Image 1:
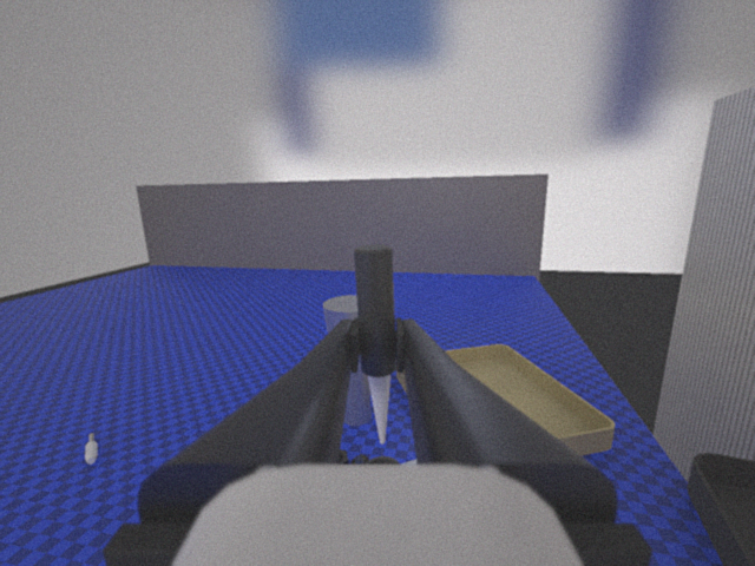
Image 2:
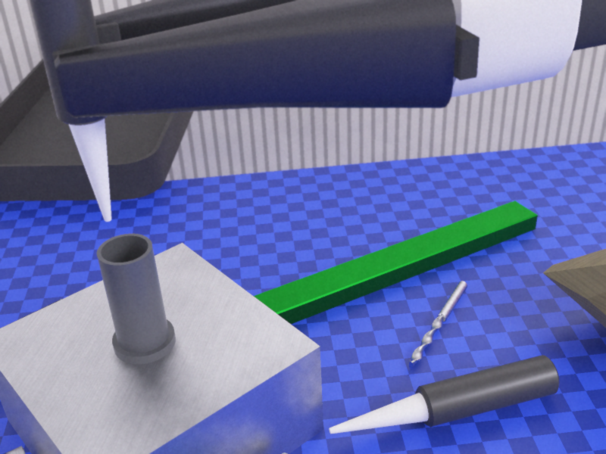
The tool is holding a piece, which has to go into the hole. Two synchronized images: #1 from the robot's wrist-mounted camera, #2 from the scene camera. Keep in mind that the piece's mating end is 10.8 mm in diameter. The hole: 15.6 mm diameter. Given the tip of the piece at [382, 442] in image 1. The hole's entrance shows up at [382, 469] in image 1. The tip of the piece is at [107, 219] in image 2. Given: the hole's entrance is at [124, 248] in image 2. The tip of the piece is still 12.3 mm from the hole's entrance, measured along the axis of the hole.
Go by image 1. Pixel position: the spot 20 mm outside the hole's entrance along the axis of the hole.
[382, 432]
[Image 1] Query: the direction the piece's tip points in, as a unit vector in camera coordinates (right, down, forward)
[0.05, 0.97, 0.25]
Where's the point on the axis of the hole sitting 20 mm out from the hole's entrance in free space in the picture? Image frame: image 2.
[113, 197]
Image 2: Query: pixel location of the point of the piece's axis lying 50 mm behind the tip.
[76, 73]
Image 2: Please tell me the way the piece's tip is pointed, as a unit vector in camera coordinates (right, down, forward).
[0.03, 0.82, 0.57]
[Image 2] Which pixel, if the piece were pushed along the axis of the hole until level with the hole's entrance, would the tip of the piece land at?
[114, 250]
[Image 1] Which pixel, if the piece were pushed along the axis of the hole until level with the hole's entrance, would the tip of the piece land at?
[383, 464]
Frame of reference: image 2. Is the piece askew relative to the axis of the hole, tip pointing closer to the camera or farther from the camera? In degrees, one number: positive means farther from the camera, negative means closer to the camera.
+1
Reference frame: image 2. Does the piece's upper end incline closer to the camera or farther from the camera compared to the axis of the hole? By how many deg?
closer, 1°
